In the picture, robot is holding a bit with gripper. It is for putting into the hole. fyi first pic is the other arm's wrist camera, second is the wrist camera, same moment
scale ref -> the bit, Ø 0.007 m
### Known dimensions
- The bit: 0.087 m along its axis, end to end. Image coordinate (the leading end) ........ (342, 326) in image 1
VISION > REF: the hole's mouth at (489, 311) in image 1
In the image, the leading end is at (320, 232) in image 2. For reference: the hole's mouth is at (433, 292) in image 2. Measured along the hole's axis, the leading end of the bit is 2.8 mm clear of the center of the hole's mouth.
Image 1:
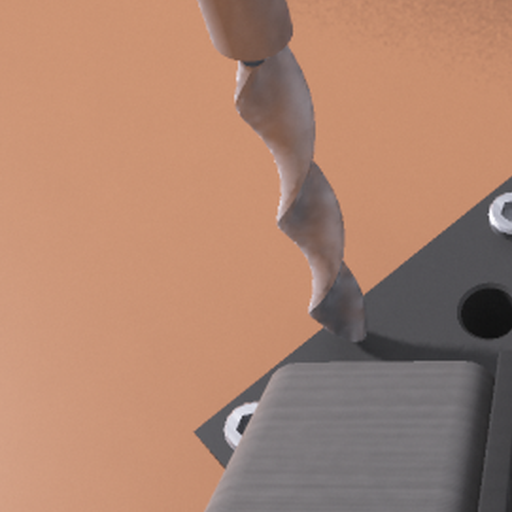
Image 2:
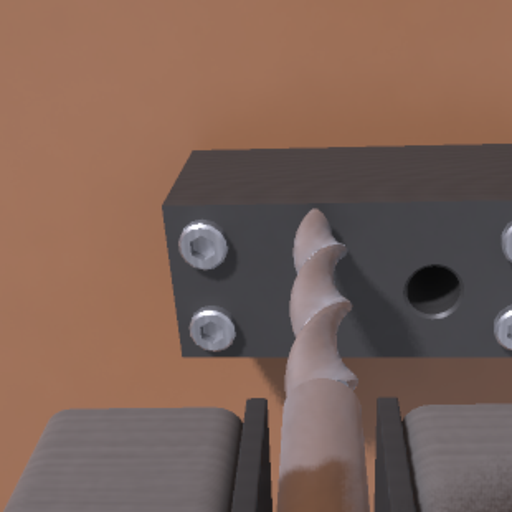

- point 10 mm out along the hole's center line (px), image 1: (486, 273)
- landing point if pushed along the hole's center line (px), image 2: (321, 225)
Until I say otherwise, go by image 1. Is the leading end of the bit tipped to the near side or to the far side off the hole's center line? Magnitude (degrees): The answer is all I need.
near side, 5°
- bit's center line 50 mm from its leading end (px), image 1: (247, 16)
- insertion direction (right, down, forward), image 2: [0.07, -0.55, 0.83]
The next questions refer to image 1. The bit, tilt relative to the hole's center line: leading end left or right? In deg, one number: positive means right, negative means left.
-1
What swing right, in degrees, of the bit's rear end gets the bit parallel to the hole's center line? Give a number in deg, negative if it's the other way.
-1
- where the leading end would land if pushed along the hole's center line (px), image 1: (346, 336)
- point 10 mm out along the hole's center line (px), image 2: (437, 325)
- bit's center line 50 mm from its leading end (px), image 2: (322, 422)
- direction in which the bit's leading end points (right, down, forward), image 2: [0.02, -0.51, 0.86]
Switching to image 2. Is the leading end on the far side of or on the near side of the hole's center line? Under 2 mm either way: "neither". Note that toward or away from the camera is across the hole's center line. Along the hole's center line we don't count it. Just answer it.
near side
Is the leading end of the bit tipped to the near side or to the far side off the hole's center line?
far side
